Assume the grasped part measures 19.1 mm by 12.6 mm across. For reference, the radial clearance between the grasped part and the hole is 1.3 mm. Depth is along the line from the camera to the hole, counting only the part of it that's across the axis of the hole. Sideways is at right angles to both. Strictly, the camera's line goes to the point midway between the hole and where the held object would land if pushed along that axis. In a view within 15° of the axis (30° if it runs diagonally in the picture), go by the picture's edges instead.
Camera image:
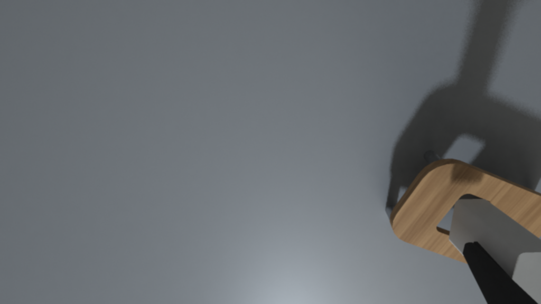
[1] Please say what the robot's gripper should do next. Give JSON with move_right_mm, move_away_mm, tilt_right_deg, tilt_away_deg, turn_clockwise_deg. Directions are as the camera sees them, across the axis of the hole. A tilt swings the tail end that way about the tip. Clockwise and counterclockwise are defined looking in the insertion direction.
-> {"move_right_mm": -0.3, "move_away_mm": 6.5, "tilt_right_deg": -7, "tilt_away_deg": 5, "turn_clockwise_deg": 23}

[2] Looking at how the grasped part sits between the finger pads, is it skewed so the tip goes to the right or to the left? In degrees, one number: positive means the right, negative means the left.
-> -0.2

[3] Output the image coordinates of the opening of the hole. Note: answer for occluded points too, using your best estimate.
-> (463, 217)

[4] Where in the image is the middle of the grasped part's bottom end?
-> (467, 220)

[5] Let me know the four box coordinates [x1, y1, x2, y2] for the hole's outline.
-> [433, 191, 495, 240]

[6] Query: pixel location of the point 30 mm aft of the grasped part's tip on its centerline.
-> (523, 271)

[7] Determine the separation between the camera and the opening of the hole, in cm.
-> 16.4 cm

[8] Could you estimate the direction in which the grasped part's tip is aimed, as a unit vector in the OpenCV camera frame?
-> [-0.01, -0.32, 0.95]

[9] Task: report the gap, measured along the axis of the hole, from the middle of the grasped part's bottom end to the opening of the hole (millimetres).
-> 8.9 mm

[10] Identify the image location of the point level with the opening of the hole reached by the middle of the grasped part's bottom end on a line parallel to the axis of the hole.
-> (456, 207)
